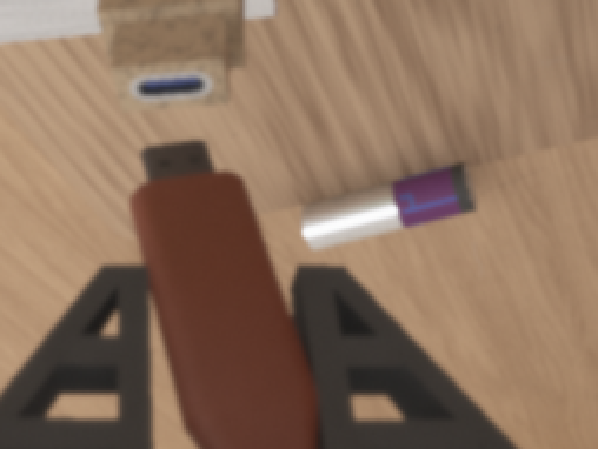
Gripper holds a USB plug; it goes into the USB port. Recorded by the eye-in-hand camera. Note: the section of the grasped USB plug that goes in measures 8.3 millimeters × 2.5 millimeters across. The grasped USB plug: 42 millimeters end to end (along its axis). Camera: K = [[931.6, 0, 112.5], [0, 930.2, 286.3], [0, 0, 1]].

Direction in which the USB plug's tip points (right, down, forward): [-0.18, -0.81, 0.56]
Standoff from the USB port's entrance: 10 mm
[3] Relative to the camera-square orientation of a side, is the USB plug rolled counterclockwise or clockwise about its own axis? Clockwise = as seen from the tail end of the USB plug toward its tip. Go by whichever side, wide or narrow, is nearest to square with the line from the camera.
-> Clockwise
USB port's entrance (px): (170, 86)
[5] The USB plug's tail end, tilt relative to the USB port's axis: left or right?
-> Right
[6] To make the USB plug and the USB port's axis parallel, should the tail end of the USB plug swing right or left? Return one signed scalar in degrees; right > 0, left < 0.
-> -14
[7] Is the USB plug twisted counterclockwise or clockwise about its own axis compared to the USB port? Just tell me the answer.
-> Clockwise
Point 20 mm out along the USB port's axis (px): (165, 216)
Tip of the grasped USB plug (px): (173, 148)
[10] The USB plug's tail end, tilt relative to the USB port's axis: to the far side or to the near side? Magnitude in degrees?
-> 4 degrees to the near side
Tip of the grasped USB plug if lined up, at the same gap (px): (168, 148)
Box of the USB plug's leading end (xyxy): [139, 138, 206, 158]
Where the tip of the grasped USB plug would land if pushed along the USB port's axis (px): (175, 85)
